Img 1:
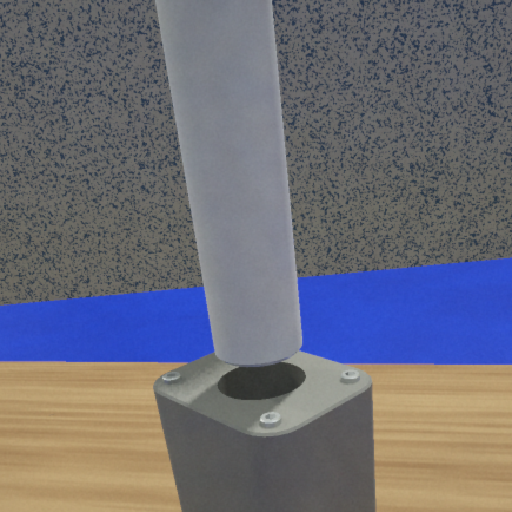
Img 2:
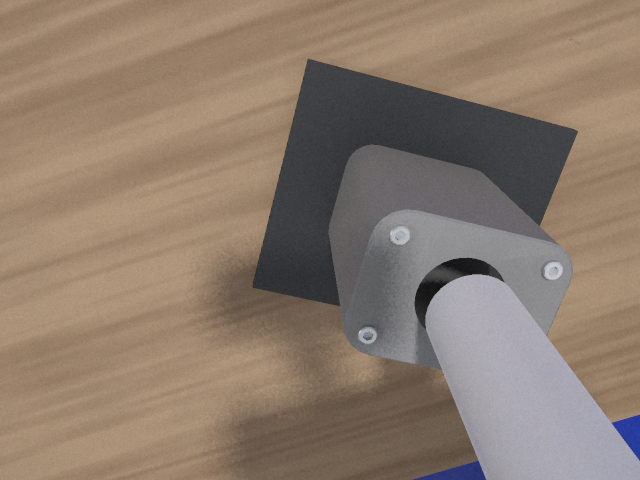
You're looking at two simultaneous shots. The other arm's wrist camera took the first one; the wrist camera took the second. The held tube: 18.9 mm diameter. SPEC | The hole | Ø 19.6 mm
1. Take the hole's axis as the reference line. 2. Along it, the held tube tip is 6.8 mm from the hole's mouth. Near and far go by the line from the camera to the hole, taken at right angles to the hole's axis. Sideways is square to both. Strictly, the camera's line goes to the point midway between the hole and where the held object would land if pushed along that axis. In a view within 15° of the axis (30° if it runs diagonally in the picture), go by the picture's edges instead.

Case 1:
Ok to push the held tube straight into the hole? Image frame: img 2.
Yes. It's lined up and straight, so push it straight in.
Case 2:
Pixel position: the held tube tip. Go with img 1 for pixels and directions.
(259, 350)
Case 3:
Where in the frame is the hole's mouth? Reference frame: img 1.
(261, 379)
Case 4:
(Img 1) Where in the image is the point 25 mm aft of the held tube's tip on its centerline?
(243, 230)
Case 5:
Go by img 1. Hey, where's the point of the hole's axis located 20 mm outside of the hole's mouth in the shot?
(249, 290)
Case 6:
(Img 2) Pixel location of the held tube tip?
(471, 315)
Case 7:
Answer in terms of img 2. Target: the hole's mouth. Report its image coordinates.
(460, 300)
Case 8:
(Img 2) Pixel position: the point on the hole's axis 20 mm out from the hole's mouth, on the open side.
(488, 350)
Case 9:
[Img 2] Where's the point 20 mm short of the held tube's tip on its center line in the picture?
(502, 370)
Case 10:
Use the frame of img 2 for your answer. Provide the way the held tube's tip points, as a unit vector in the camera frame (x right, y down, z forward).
[-0.04, -0.36, 0.93]
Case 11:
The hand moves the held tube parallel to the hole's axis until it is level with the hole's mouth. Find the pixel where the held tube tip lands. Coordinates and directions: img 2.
(462, 300)
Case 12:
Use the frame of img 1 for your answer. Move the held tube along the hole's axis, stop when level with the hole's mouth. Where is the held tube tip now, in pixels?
(263, 379)
